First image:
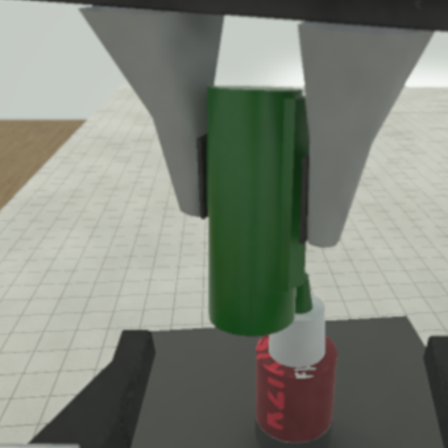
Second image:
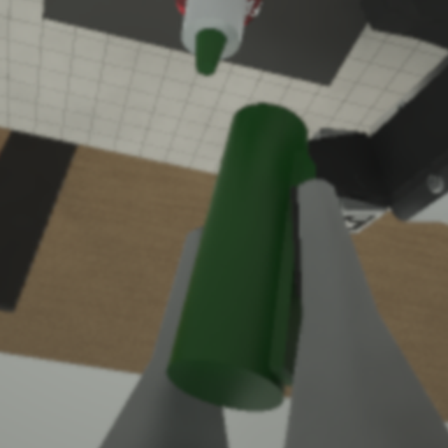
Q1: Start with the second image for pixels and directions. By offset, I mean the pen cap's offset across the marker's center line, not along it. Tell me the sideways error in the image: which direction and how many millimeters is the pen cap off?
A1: Right, 16.0 mm
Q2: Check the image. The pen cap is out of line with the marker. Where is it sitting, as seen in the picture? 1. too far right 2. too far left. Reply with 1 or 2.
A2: 1
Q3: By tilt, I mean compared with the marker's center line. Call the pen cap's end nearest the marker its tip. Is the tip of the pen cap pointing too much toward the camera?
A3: No
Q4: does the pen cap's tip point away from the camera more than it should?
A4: yes
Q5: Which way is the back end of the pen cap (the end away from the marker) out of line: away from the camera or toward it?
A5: Toward it
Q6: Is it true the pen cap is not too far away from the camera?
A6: No
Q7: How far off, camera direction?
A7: 17.8 mm too far from the camera.
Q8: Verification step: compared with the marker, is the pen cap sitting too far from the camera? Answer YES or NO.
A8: YES
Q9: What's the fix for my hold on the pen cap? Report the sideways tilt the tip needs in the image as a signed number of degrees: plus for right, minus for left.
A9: -7.1°
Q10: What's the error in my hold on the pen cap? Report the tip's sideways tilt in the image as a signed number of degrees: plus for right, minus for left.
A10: 7.1°
